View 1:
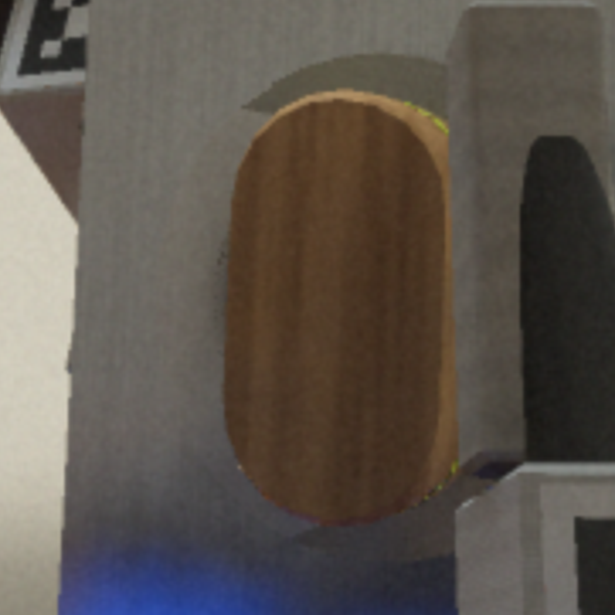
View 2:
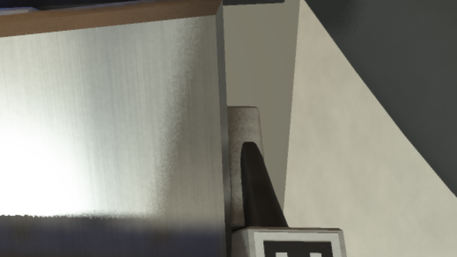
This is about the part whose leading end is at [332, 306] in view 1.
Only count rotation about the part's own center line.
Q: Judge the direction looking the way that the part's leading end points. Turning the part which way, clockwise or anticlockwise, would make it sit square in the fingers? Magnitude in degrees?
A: Clockwise, 6.4°

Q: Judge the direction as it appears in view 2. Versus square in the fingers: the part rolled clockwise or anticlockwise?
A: Anticlockwise
